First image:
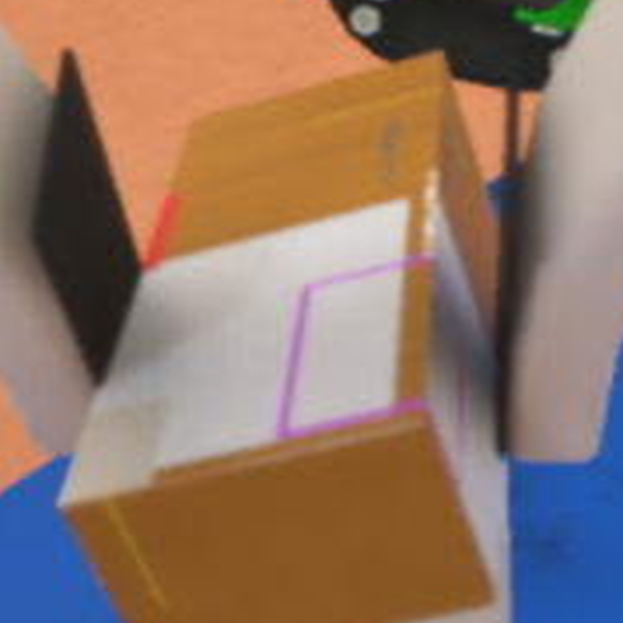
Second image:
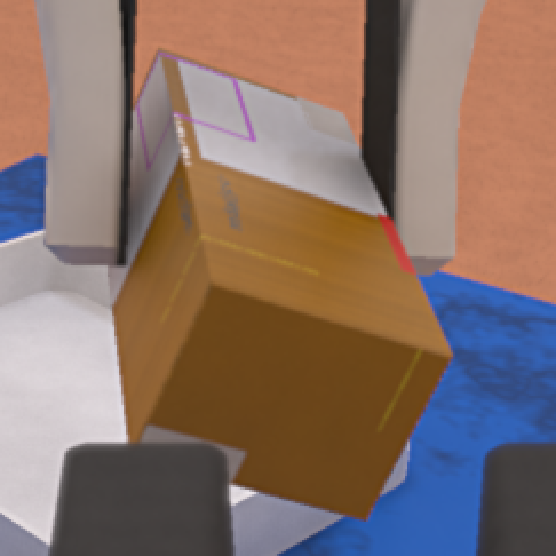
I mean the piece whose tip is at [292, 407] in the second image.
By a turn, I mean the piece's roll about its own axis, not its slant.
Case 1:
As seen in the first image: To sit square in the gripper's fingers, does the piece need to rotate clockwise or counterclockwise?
Clockwise

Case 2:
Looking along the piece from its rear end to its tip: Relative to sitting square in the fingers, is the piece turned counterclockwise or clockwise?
Counterclockwise

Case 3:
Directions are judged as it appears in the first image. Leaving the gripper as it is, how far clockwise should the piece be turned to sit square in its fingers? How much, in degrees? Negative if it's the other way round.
17

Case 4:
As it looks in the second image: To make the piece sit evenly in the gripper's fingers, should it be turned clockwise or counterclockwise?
Counterclockwise

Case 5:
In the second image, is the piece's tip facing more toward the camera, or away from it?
Toward

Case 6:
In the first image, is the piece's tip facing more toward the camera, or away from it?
Away
